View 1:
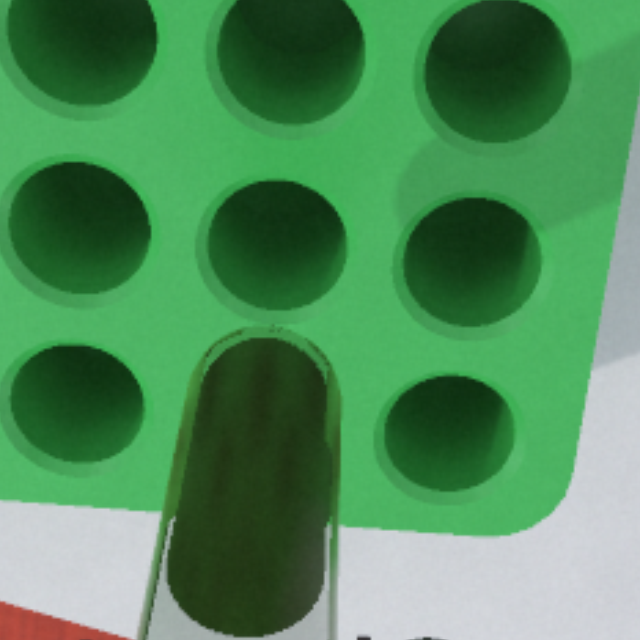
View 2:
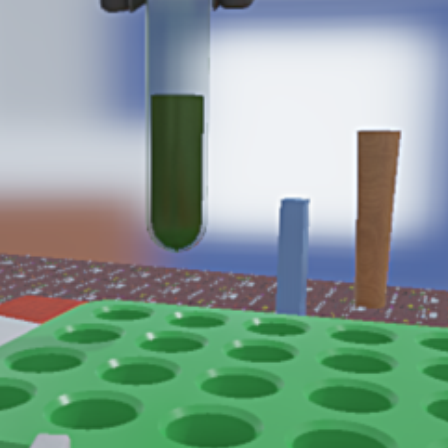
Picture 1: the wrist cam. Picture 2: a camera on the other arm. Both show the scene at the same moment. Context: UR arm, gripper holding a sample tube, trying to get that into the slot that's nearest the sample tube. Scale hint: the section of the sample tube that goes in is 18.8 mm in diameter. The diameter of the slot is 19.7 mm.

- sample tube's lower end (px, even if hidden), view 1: (267, 369)
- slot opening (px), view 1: (277, 250)
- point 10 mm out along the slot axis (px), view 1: (273, 278)
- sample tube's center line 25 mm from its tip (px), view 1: (257, 466)
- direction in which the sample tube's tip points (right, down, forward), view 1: [-0.02, -0.46, 0.89]
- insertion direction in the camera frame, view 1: [-0.02, -0.46, 0.89]
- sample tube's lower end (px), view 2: (176, 251)
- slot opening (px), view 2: (171, 341)
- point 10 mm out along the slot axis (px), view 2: (171, 309)
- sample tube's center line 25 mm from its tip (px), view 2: (177, 169)
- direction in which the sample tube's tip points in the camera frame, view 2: [-0.01, 0.99, 0.16]
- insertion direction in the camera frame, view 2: [-0.01, 0.99, 0.16]
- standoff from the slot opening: 27.1 mm
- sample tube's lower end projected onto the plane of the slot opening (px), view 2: (175, 336)
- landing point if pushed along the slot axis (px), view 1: (277, 284)
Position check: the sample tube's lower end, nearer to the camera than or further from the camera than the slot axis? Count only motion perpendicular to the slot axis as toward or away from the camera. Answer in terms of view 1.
further
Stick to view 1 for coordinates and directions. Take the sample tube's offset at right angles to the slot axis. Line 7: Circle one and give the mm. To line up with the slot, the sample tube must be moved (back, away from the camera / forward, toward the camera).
Forward, toward the camera, 5.1 mm
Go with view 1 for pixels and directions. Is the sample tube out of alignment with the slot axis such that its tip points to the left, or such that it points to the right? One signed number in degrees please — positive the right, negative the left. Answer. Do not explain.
0
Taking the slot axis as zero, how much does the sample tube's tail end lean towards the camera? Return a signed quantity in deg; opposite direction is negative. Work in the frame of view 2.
0
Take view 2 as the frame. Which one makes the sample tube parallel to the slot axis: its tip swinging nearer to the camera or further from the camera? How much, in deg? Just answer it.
0 degrees
